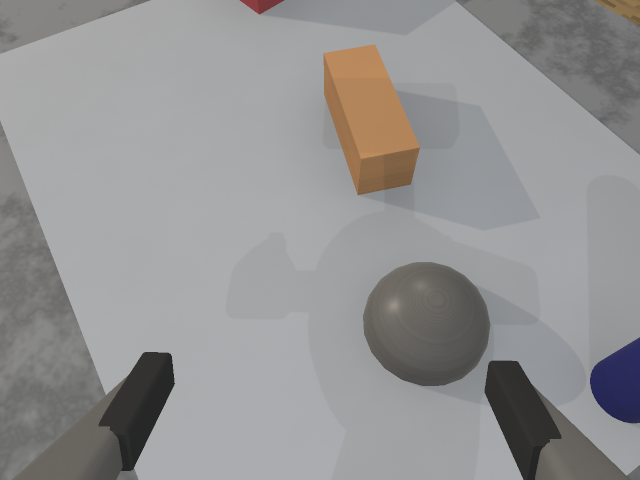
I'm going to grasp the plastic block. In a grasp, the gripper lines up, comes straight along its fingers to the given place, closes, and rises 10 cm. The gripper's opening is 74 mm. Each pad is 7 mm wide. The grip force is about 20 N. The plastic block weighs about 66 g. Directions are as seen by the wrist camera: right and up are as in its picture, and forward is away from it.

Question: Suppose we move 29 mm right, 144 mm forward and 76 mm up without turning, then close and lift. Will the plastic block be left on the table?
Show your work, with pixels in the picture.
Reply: Open fingertips: [308, 153] and [449, 155]
Their height above the table: 17 mm
Way in: clear.
The fingers overlap it by 19 mm from their tips.
Width at the pads: 32 mm
Once gripped, the pads press on it about 5° from head-on.
Weight: about 66 g
Center of mass: [366, 117]
The pads can hold that.
Answer: No

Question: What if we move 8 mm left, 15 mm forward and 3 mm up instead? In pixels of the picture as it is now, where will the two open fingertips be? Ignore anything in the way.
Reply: [159, 342] and [436, 349]

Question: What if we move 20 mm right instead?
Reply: [259, 368] and [572, 376]

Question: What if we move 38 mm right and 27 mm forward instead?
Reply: [331, 344] and [586, 350]

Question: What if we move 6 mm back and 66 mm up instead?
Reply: [166, 85] and [494, 89]

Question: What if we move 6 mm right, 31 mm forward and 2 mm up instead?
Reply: [223, 335] and [471, 341]

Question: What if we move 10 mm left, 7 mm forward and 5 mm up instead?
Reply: [144, 340] and [437, 347]

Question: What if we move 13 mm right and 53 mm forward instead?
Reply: [255, 329] and [471, 334]
